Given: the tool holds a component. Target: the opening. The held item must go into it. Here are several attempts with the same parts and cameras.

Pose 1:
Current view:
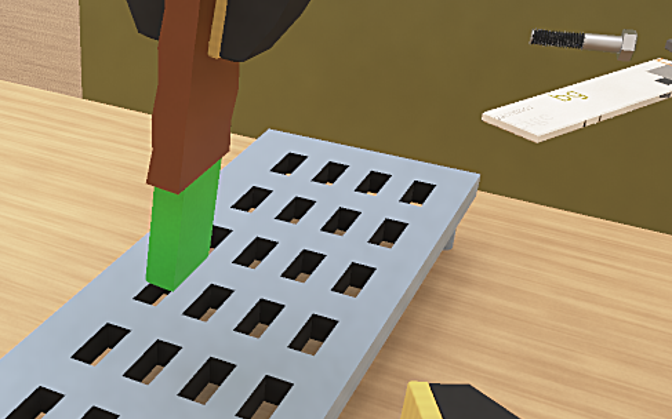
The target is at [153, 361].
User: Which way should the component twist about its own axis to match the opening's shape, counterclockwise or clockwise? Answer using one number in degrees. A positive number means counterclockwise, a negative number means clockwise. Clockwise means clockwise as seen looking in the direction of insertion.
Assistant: 0
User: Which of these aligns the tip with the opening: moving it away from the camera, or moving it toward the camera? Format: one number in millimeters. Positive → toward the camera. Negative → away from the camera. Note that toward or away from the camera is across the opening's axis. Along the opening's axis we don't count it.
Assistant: -2.1
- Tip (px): [177, 269]
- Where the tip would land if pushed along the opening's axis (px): [175, 367]

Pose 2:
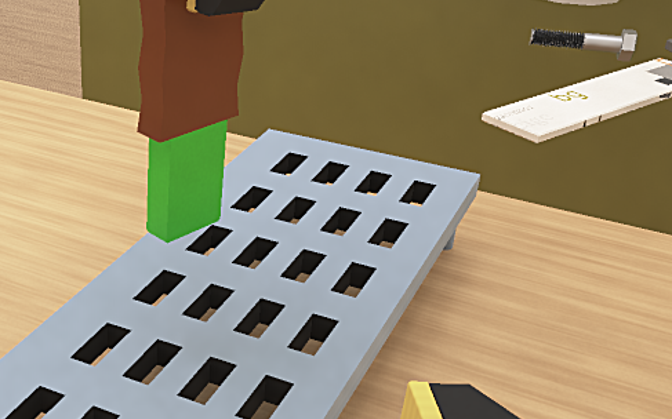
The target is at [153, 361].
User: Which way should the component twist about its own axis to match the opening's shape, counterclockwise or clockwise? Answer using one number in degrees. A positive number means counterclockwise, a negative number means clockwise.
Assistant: 19
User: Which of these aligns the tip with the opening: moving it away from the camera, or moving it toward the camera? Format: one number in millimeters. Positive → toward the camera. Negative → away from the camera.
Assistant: 10.8
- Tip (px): [183, 226]
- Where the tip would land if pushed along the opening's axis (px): [180, 333]

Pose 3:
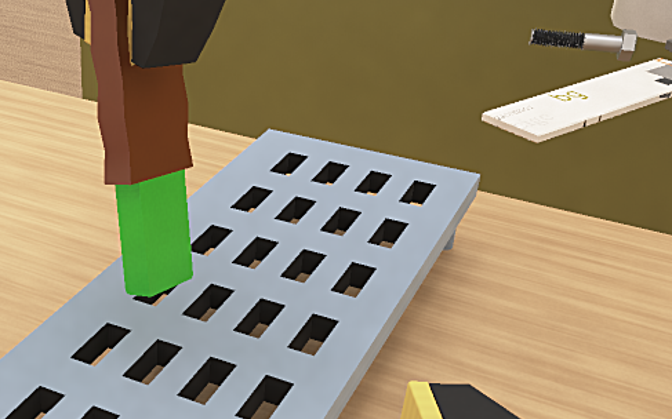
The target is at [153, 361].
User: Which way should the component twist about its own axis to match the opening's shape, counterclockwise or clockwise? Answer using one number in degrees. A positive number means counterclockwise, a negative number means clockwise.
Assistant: 7
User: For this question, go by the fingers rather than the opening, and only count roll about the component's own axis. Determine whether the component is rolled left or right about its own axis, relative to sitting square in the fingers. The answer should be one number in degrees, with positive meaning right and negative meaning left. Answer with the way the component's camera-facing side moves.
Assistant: 22
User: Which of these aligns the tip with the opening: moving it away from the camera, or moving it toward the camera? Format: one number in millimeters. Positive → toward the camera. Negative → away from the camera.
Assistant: 2.3
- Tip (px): [160, 286]
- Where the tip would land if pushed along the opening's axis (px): [159, 355]

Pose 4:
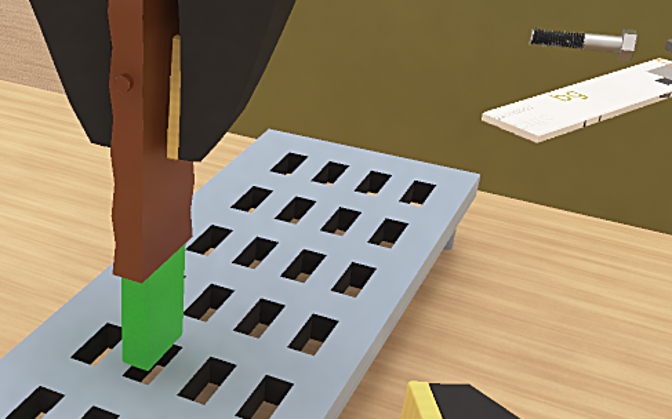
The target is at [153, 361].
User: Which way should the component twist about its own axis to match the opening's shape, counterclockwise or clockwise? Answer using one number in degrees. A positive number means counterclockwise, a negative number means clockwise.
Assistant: 0
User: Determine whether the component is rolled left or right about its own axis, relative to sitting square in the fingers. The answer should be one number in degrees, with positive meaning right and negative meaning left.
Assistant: -9
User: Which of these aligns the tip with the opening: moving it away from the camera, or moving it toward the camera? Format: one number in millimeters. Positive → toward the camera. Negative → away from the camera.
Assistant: 0.0
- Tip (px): [153, 349]
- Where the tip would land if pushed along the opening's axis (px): [152, 361]

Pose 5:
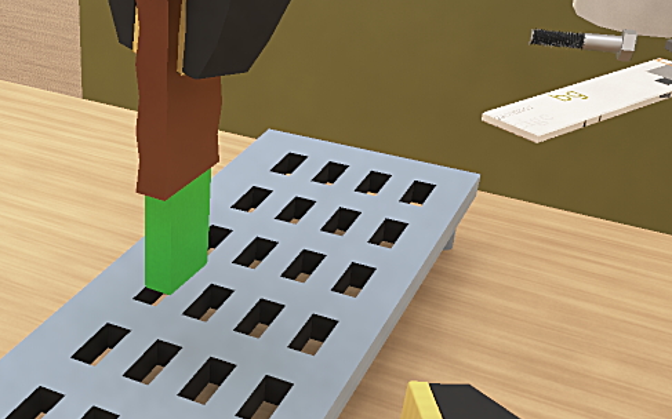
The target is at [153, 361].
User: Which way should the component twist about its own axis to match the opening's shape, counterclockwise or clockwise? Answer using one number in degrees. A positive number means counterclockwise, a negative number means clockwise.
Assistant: 3
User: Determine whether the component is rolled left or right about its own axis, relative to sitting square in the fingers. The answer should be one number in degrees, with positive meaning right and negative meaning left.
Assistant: 21
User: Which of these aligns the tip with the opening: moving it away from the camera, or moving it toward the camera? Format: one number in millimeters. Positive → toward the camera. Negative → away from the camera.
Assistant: 7.7
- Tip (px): [176, 275]
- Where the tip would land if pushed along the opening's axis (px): [175, 341]

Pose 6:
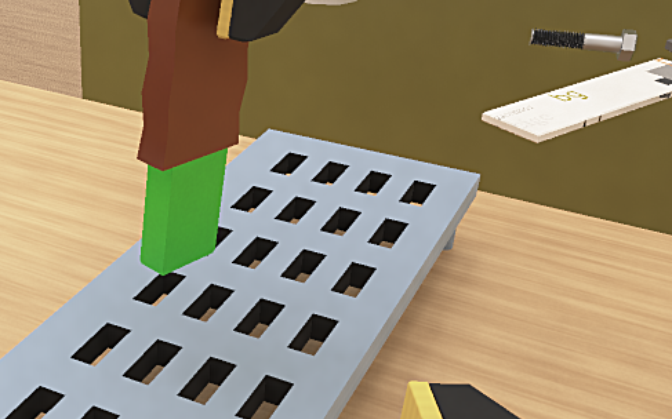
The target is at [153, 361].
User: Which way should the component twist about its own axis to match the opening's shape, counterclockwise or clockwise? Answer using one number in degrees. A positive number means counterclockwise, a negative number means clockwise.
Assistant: 15
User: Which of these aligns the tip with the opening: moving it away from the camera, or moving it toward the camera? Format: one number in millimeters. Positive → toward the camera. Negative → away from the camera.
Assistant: -0.7
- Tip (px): [177, 258]
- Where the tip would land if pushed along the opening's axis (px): [175, 363]

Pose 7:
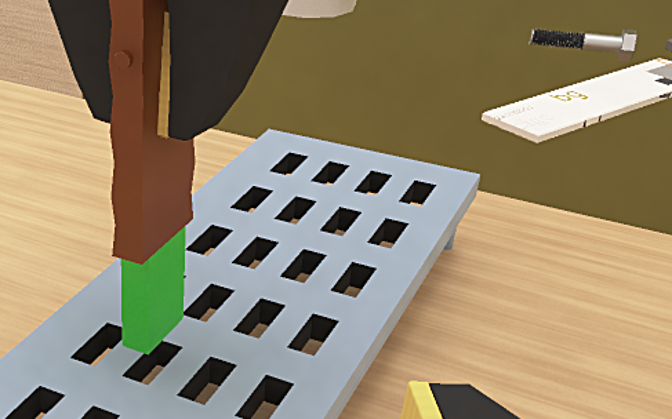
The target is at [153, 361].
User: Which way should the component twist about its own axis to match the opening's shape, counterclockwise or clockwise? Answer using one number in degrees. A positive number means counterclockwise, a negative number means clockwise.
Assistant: 0
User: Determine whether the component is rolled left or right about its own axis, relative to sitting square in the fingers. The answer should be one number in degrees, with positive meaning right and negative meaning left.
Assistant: 0
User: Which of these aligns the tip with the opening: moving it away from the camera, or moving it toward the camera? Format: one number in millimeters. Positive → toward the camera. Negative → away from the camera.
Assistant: 0.0
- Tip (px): [153, 332]
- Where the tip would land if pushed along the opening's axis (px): [153, 361]
